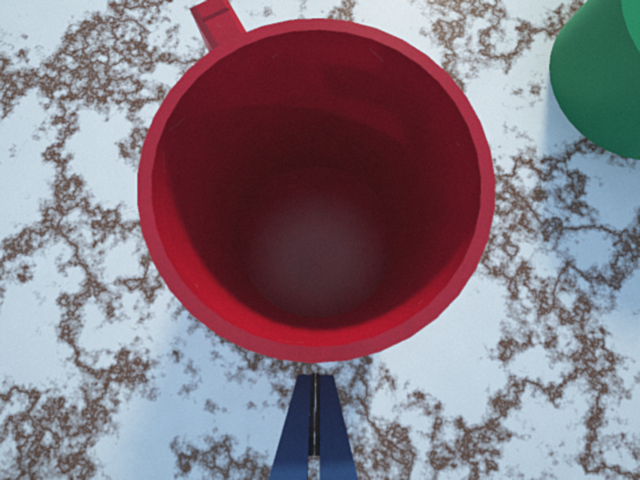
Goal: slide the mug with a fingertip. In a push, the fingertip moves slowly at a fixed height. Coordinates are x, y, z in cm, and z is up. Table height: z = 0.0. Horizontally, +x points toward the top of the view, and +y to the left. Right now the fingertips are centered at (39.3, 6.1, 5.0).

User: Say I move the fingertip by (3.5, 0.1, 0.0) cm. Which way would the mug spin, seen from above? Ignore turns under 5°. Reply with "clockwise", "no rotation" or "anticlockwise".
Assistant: no rotation

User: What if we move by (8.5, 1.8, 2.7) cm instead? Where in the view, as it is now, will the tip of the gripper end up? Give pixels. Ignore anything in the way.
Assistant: (259, 126)

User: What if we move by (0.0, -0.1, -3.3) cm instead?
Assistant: (319, 363)
